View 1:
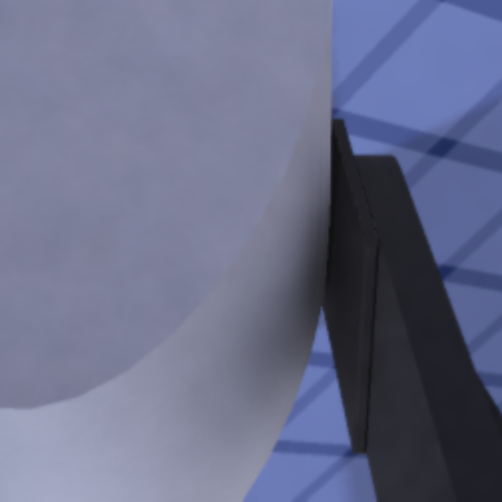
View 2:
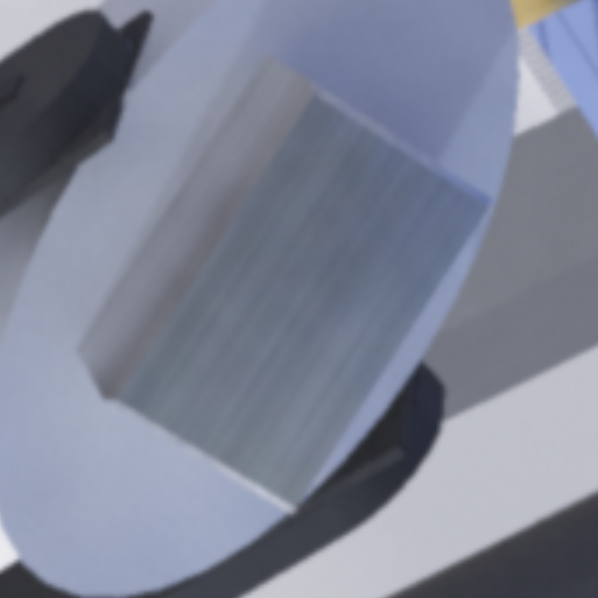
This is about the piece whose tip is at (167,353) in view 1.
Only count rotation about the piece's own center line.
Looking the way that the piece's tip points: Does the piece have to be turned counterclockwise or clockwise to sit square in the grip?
counterclockwise

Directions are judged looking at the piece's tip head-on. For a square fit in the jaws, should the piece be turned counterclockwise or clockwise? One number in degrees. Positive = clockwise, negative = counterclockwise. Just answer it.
+14

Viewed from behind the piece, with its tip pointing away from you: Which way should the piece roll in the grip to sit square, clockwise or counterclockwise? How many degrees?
counterclockwise, 14°

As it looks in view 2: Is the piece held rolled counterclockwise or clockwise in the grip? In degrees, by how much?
counterclockwise, 14°
